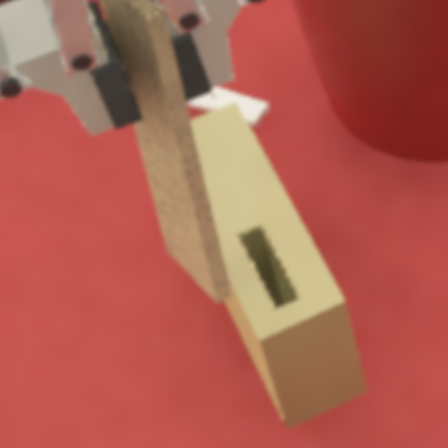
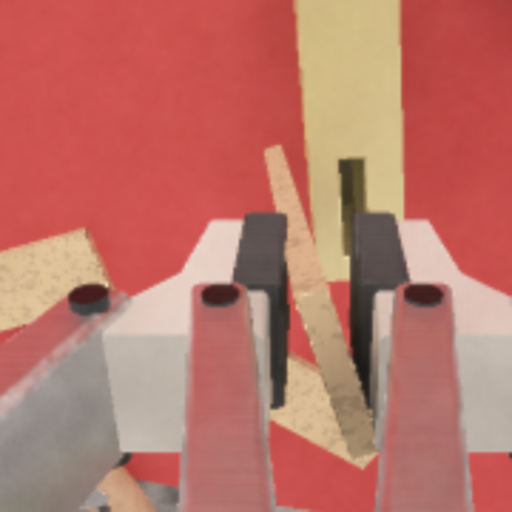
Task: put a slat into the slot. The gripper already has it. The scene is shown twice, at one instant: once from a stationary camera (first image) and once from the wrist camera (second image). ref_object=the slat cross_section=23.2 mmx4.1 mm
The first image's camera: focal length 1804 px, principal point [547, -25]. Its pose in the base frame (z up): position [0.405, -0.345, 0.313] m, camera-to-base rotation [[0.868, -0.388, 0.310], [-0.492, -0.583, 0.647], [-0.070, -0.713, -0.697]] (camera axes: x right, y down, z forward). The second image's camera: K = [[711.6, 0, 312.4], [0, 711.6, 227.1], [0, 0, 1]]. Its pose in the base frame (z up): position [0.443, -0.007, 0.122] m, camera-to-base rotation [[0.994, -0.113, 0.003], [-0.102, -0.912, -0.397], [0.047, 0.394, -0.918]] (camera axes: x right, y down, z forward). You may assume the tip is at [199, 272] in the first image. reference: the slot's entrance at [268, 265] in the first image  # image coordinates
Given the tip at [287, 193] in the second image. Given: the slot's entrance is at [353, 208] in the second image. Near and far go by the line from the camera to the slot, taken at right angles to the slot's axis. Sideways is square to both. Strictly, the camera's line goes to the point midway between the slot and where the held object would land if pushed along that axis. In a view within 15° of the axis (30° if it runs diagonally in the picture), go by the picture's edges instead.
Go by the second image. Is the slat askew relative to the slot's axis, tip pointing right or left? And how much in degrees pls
Left, 4.1°
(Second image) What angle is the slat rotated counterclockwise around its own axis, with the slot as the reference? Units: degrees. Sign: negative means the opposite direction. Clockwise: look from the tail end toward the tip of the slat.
+12.8
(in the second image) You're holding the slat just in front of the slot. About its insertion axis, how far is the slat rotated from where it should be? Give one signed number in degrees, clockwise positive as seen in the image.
-12.8°
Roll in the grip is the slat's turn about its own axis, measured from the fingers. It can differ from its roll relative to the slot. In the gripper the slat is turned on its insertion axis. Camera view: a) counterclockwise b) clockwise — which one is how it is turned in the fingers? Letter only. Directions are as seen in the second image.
a
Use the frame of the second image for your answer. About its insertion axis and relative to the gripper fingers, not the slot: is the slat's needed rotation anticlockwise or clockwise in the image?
clockwise
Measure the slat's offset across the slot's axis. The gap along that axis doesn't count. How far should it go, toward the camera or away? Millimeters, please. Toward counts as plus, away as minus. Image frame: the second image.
-7.0 mm
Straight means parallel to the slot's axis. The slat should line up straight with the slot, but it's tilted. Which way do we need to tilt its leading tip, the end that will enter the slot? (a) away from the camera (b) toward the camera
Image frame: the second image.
b
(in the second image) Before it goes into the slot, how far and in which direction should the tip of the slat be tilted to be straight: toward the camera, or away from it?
5.2° toward the camera
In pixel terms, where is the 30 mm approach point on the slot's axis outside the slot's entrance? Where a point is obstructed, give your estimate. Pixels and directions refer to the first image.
[244, 187]
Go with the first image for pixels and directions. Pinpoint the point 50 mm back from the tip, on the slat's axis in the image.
[160, 118]
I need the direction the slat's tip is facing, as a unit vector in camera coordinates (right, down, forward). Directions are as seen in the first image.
[0.06, 0.79, 0.61]
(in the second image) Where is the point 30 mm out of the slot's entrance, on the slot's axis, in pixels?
[368, 264]
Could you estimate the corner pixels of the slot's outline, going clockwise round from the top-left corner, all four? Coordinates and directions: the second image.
[338, 159], [363, 157], [367, 254], [344, 256]
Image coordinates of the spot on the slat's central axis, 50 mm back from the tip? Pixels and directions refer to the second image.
[309, 268]
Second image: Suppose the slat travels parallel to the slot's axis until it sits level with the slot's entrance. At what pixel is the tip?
[287, 191]
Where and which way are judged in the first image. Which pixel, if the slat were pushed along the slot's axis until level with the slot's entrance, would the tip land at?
[200, 275]
